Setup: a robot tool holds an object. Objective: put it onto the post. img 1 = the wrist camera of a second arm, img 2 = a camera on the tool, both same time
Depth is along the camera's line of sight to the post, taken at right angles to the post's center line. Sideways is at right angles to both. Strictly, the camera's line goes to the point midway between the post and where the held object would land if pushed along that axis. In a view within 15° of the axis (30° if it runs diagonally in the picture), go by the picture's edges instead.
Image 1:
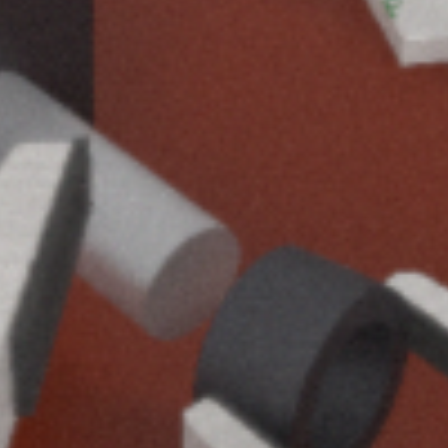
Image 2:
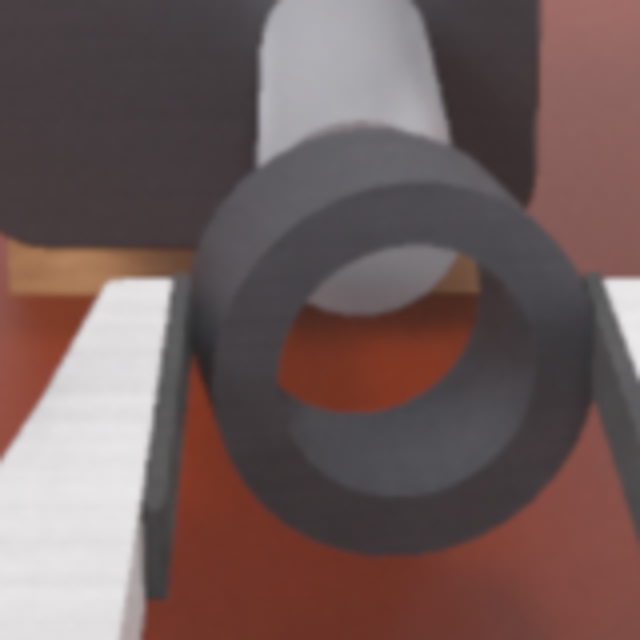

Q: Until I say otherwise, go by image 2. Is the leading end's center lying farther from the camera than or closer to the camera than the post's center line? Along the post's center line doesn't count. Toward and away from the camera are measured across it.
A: farther
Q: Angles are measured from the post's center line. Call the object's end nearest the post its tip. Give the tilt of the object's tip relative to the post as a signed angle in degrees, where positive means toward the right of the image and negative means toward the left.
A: -10°
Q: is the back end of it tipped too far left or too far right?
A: right
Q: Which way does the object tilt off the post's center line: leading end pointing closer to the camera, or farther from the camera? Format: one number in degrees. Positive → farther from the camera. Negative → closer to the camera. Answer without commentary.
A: 4
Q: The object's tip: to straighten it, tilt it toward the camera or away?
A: Toward, by 4°.
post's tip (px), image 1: (192,283)
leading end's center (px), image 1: (256,344)
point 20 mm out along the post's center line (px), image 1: (309,375)
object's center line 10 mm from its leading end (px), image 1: (327,378)
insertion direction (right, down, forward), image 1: [-0.69, -0.38, 0.62]
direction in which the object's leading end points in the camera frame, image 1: [-0.81, -0.25, 0.54]
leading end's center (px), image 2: (362,300)
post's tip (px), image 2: (360,218)
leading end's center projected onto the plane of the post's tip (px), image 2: (357,233)
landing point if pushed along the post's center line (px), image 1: (190,292)
